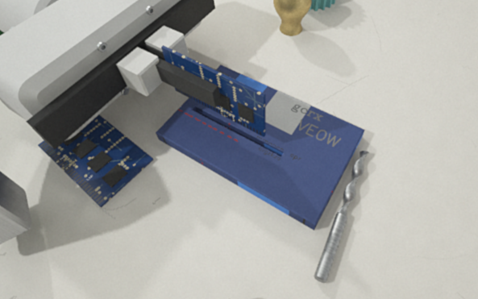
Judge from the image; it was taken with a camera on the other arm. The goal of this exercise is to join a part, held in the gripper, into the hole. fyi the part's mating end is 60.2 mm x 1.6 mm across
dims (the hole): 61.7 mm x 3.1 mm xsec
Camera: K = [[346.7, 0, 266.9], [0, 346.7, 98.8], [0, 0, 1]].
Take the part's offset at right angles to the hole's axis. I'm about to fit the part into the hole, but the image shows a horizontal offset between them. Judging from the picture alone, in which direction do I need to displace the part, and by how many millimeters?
Right, 7.7 mm.
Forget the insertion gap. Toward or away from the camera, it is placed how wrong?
Too far away from the camera
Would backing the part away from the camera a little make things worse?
Yes
